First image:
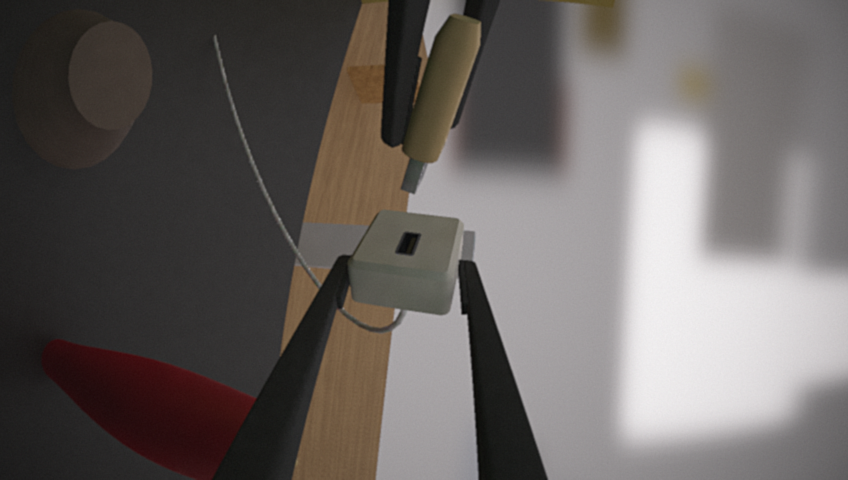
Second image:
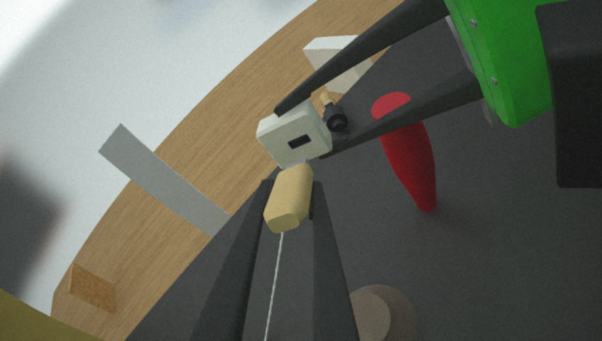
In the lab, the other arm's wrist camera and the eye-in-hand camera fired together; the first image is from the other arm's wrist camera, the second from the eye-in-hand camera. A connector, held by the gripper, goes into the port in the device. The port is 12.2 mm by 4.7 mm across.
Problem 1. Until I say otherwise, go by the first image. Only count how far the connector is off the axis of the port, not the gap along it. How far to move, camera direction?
1.4 mm away from the camera.
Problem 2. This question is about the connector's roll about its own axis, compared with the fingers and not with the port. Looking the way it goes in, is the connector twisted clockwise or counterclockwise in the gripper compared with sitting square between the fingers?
It's twisted counterclockwise in the gripper.
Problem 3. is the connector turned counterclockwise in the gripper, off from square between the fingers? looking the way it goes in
yes
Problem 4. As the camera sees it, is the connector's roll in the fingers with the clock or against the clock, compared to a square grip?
against the clock
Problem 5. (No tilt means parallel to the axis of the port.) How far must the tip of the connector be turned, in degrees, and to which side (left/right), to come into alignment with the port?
14 degrees, right
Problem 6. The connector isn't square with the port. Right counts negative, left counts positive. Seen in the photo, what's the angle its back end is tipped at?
-14°
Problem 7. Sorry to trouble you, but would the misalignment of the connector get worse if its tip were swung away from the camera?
Yes
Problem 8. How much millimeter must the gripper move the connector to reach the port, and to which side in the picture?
1.0 mm to the left
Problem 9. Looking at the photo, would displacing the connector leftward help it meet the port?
Yes
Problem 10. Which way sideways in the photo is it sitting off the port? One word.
right
